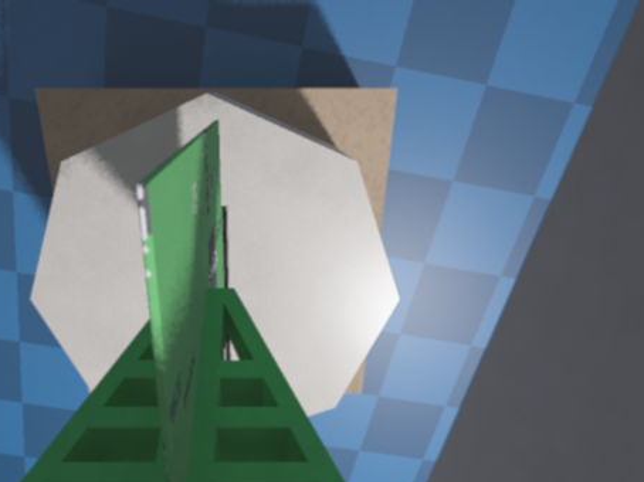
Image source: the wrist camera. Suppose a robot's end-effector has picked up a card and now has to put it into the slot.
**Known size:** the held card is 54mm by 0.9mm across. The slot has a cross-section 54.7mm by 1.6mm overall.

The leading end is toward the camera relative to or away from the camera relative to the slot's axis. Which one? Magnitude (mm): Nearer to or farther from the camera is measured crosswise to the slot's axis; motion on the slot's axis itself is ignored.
Toward, 25 mm

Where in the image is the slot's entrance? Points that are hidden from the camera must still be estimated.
[226, 290]

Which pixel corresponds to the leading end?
[220, 235]

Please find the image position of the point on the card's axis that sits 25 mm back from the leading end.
[213, 267]

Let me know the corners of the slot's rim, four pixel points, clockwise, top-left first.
[221, 208], [226, 208], [230, 360], [225, 360]

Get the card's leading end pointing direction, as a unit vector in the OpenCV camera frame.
[0.00, -0.45, 0.89]

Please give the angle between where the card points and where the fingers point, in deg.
24°

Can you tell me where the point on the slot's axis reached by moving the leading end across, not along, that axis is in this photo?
[220, 327]

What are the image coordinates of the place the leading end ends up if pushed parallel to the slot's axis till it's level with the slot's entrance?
[226, 211]
